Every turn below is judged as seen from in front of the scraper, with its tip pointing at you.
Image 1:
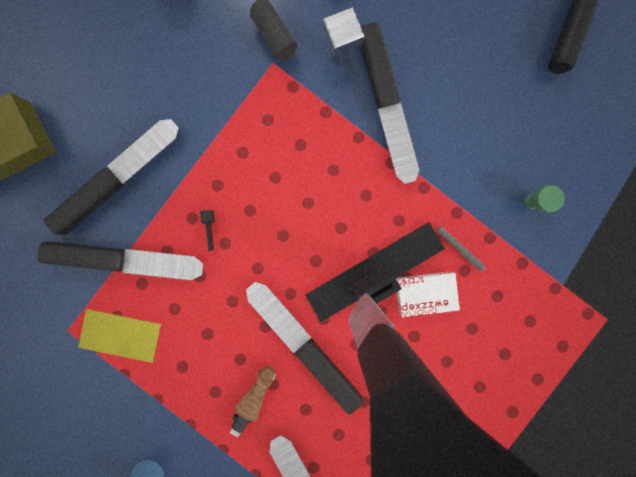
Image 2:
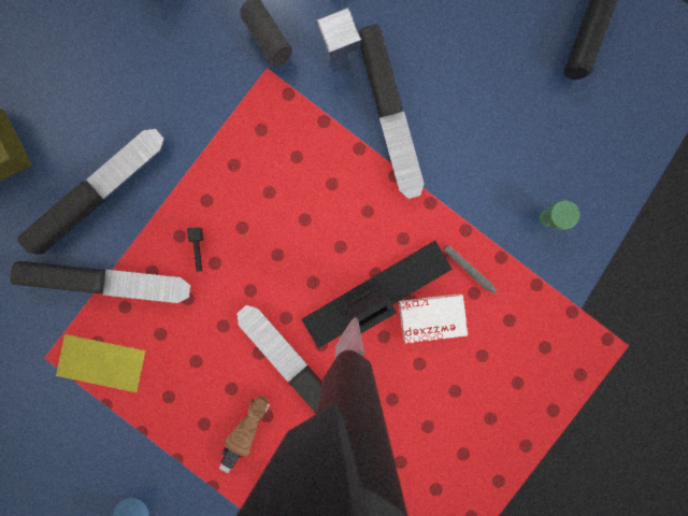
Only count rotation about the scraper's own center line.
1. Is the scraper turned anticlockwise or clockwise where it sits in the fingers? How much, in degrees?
27° clockwise
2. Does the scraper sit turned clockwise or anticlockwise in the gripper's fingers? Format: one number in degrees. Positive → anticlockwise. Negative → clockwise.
-27
